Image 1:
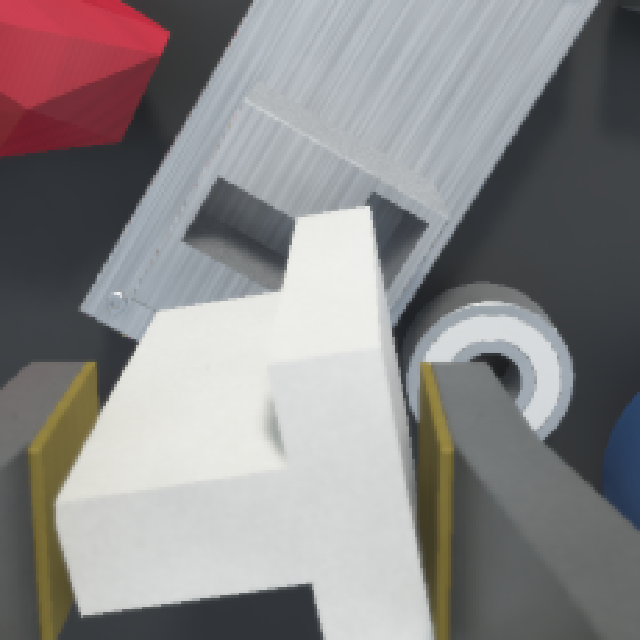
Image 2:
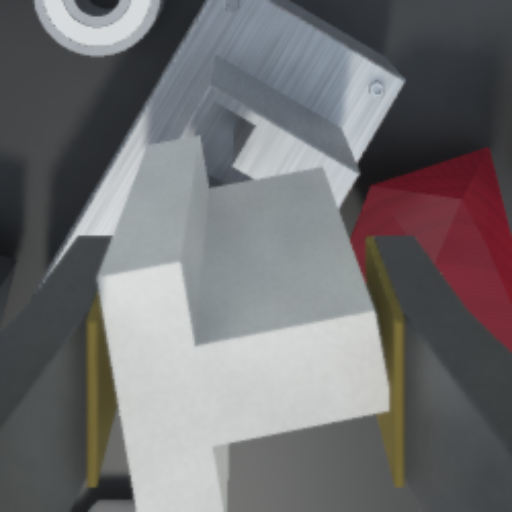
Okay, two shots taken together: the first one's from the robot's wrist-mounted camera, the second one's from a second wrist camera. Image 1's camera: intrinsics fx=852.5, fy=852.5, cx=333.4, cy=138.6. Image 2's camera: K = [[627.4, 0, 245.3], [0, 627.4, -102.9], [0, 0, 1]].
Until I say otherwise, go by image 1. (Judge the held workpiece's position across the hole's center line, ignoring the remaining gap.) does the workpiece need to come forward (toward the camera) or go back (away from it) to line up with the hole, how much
forward, 5.8 mm

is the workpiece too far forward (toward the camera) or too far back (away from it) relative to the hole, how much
too far back, 5.8 mm

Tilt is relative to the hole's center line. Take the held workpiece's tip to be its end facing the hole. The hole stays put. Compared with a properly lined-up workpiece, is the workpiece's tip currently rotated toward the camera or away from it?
The tip is rotated 2° toward the camera.

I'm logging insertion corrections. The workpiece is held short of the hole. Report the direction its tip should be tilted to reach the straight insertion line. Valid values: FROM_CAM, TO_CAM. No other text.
FROM_CAM

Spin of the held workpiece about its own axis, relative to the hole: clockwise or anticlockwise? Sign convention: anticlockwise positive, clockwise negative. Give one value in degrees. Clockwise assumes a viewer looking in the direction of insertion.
41

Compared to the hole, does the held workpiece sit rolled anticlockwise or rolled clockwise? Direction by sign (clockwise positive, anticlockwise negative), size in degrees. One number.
-41
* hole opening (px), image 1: (288, 258)
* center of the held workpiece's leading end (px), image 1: (276, 332)
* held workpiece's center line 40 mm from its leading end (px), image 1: (240, 514)
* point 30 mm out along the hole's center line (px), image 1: (275, 335)
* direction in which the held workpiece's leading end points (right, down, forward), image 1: [0.02, -0.20, 0.98]
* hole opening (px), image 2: (241, 204)
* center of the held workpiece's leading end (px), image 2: (245, 213)
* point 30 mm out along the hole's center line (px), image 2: (239, 295)
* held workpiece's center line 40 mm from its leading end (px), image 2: (251, 368)
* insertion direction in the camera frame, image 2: [0.00, 0.00, 1.00]
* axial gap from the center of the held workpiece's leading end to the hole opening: 15.2 mm
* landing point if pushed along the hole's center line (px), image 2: (245, 177)
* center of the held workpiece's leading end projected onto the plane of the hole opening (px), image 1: (283, 294)
